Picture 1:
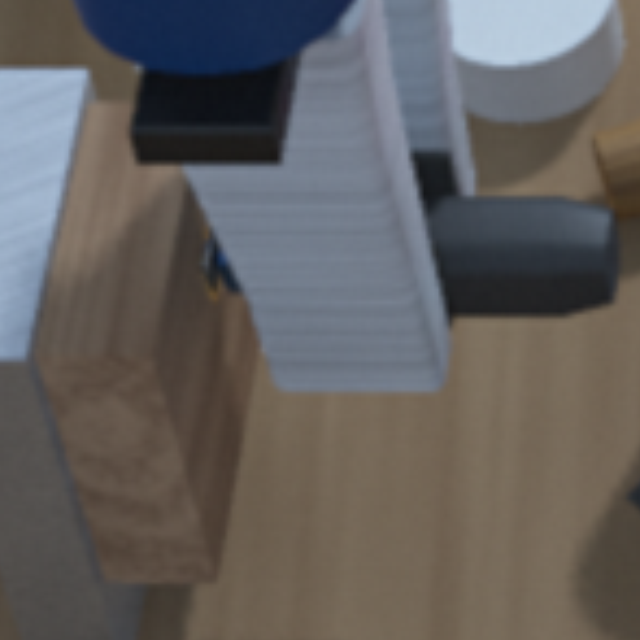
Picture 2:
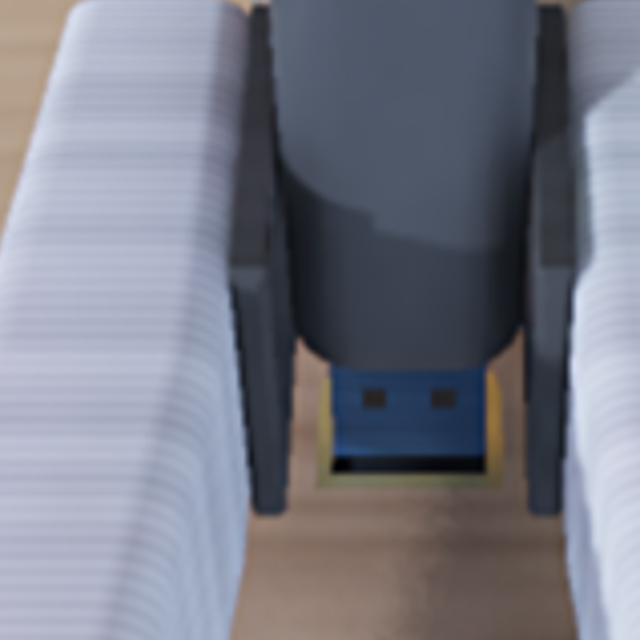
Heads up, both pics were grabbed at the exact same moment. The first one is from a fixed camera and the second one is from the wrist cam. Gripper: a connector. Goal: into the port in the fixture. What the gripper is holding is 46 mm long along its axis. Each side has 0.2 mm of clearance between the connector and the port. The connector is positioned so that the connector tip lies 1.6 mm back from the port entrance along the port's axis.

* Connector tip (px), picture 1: (227, 255)
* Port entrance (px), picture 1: (213, 256)
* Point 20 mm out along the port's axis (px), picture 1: (382, 256)
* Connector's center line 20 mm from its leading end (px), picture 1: (395, 256)
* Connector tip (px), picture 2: (410, 393)
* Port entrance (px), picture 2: (410, 408)
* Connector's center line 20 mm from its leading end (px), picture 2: (407, 167)
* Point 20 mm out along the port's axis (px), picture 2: (406, 184)
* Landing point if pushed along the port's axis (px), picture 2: (410, 409)
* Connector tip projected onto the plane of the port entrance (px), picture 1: (213, 255)
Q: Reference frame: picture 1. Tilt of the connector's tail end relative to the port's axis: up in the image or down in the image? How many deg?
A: 0°
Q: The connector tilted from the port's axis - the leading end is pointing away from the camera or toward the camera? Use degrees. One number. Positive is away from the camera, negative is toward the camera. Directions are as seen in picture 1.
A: 0
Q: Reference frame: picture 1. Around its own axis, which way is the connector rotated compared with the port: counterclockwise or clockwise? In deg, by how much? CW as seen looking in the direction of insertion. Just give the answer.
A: 0°
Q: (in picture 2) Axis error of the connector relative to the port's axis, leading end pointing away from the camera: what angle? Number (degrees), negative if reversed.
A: 0
